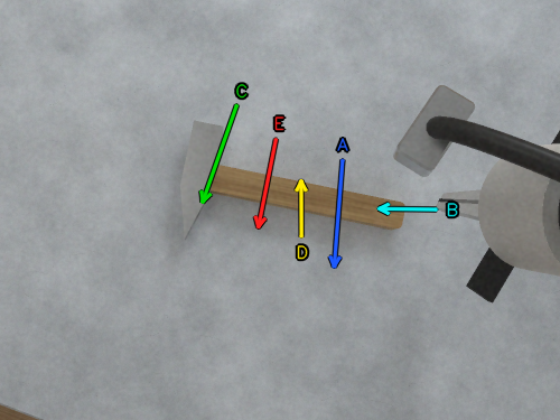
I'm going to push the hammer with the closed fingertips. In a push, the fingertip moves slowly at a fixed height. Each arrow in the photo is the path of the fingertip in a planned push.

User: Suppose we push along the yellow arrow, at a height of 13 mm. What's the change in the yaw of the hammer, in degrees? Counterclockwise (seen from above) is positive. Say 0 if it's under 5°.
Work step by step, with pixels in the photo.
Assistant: The push goes from (301, 236) to (301, 181).
In the photo, it goes mostly up.
The center of mass is at (209, 174).
The push's line passes right of the center of mass.
Pushing up, right of the center of mass, turns it counterclockwise.
Answer: 19
